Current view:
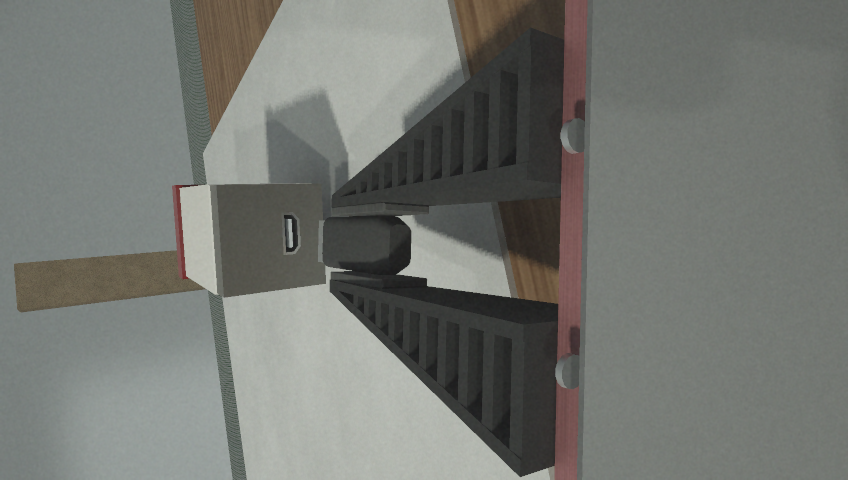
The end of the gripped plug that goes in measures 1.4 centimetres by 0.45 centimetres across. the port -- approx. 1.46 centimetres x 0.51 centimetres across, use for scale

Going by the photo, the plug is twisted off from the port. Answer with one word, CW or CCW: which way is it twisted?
CW
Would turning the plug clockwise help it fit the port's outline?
No.
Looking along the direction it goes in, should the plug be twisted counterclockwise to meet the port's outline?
Yes.
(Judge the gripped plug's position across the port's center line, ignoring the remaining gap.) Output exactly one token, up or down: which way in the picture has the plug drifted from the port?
down
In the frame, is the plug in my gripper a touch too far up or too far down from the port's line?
down
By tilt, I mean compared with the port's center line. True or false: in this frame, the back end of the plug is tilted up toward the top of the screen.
True
